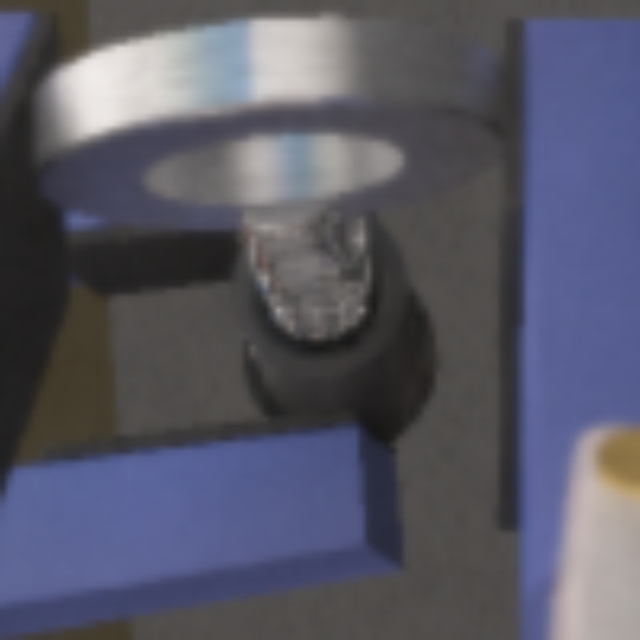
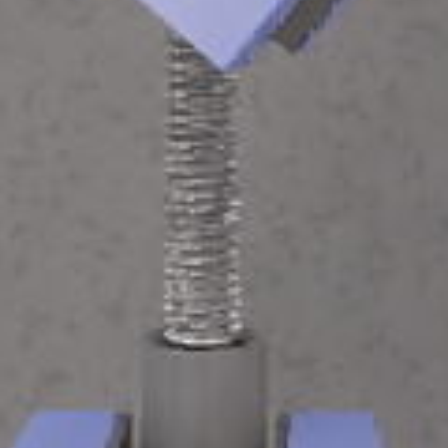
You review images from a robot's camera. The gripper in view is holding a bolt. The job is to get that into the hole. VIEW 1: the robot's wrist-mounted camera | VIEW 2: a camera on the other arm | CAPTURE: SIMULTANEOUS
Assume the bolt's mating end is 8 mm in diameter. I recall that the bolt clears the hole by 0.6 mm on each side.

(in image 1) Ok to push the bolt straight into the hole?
Yes. It's lined up and straight, so push it straight in.

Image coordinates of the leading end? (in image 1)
(319, 287)

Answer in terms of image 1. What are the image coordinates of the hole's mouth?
(319, 287)

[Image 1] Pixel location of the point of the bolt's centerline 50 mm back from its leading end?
(263, 102)

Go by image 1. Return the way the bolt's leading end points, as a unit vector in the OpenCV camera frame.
[0.00, 0.40, 0.92]

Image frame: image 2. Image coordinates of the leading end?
(203, 336)

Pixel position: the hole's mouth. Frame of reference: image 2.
(203, 338)

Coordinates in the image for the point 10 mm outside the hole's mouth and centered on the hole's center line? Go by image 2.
(202, 241)

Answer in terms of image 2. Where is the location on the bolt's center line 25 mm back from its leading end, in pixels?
(201, 91)

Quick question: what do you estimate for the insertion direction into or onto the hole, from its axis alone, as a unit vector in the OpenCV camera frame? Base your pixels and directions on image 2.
[-0.01, 0.99, 0.15]

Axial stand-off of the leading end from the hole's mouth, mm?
0.2 mm

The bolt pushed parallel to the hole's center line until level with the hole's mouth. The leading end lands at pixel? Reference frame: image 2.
(203, 338)

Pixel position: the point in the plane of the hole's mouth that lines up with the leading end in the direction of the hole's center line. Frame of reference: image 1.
(319, 287)
